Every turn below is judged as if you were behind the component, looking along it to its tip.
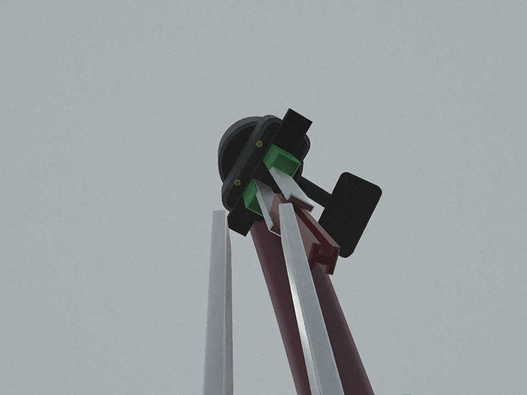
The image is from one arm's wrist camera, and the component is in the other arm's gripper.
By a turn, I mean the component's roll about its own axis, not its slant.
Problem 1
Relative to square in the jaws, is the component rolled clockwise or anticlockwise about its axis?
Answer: Clockwise
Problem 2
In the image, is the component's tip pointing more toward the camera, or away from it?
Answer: Toward
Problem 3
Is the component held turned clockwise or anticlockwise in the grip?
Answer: Clockwise
